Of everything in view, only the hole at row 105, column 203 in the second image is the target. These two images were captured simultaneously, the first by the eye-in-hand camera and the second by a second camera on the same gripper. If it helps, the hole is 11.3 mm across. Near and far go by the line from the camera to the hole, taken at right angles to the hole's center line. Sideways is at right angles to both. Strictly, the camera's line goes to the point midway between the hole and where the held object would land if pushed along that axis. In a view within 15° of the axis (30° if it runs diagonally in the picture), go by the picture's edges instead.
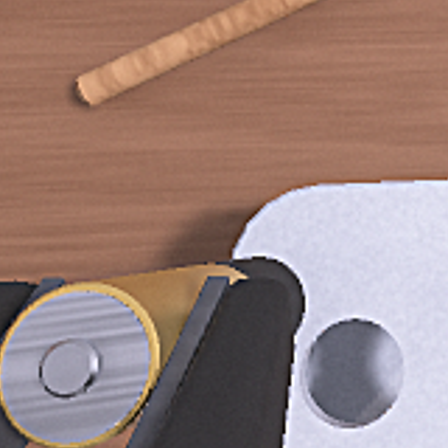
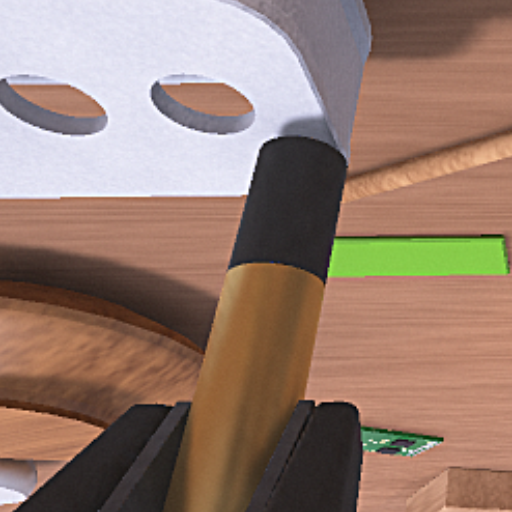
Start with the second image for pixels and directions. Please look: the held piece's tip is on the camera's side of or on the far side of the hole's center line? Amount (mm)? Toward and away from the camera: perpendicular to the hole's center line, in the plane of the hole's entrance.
2.3 mm to the far side

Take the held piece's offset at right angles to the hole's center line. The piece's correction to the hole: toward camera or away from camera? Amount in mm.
Toward camera, 2.3 mm.

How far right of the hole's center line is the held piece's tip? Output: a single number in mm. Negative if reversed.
12.2
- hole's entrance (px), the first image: (352, 373)
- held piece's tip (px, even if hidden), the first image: (256, 306)
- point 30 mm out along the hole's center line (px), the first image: (283, 434)
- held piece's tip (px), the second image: (304, 157)
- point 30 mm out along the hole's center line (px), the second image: (123, 349)
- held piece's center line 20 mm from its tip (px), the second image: (271, 306)
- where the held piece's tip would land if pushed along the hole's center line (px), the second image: (308, 143)
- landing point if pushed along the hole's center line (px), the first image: (262, 304)

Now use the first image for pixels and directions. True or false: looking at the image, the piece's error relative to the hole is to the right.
False

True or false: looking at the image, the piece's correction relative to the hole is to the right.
True
